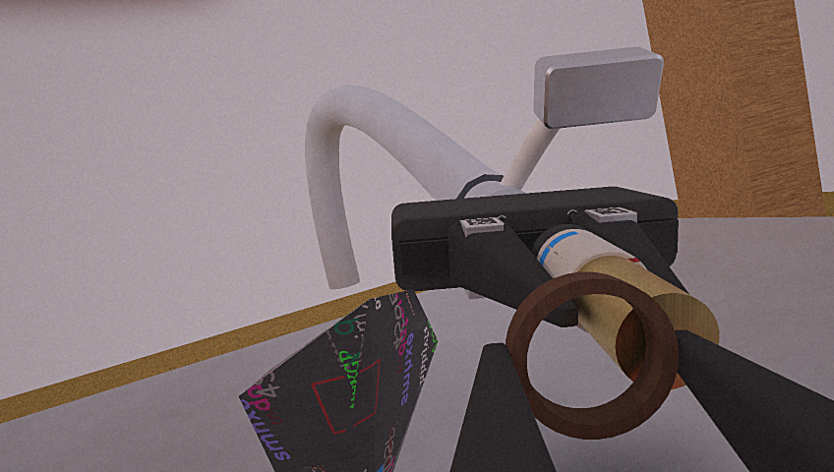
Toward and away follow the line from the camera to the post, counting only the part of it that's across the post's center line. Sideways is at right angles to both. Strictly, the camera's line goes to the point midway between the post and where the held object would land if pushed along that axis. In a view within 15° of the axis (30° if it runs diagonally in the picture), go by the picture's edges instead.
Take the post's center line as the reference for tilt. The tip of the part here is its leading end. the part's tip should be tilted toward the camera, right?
yes
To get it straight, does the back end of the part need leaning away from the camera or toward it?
Away from the camera
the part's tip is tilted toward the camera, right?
no
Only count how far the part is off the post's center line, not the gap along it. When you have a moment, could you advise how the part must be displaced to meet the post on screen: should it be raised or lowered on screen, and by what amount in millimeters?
Raised, 15.3 mm
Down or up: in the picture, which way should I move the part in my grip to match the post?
up
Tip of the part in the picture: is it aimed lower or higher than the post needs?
lower
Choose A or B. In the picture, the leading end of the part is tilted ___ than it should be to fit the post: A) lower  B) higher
A
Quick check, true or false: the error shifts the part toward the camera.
True
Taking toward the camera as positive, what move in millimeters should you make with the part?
-15.0 mm
